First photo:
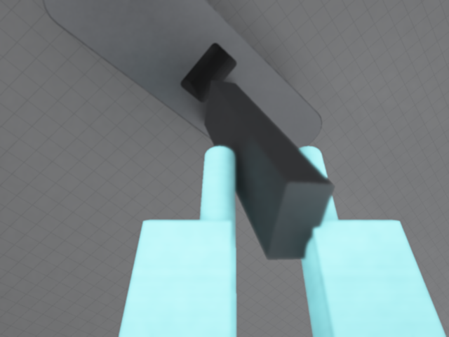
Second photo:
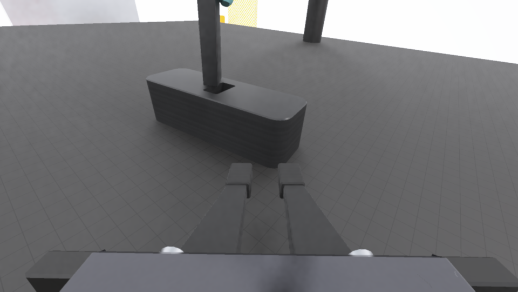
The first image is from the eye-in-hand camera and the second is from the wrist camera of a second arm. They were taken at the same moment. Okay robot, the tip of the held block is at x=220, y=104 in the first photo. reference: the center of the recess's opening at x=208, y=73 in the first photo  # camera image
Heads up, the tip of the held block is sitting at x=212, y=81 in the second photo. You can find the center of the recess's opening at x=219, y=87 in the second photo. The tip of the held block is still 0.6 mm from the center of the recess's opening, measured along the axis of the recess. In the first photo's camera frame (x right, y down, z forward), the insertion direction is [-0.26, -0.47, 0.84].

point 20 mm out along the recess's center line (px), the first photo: x=221, y=89
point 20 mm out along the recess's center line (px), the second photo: x=217, y=55
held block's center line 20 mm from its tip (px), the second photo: x=211, y=50

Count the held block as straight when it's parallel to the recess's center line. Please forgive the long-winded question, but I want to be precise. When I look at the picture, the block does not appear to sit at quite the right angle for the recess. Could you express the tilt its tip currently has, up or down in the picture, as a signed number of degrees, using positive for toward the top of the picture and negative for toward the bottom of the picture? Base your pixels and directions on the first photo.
-1.5°

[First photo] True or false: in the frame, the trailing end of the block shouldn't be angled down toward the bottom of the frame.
False

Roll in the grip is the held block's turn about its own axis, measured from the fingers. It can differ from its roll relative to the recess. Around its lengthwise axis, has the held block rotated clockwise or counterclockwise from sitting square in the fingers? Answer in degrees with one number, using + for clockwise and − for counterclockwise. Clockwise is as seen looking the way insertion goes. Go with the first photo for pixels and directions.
10.7
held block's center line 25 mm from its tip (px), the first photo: x=235, y=128

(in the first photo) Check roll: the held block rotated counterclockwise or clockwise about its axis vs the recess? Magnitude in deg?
counterclockwise, 32.4°

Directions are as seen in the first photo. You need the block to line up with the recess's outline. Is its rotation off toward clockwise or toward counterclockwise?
It's off toward counterclockwise.
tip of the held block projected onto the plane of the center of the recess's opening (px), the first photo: x=219, y=104
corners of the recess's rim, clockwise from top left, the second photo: x=201, y=90, x=222, y=82, x=236, y=85, x=216, y=94

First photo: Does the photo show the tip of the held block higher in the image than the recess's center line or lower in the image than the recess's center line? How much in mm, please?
lower, 12.1 mm

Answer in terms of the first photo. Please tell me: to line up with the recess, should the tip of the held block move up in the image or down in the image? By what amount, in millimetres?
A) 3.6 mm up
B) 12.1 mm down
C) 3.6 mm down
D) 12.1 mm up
D

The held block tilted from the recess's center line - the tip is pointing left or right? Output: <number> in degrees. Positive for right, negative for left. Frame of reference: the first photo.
1.3

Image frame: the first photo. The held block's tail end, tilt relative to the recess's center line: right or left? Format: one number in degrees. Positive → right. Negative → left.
-1.3
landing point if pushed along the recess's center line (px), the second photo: x=212, y=82
